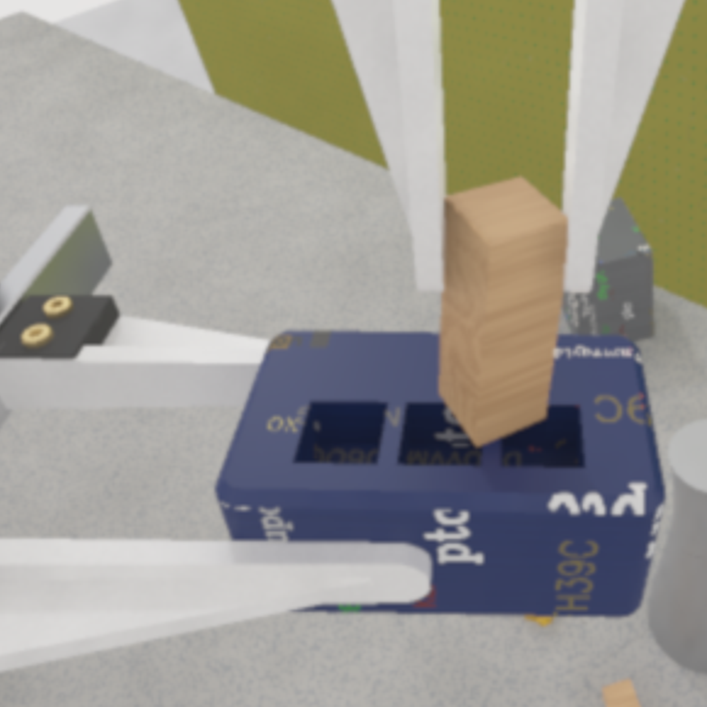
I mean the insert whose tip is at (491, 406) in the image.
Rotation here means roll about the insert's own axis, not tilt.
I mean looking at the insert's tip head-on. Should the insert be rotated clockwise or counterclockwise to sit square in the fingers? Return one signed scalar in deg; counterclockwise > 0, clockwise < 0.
31
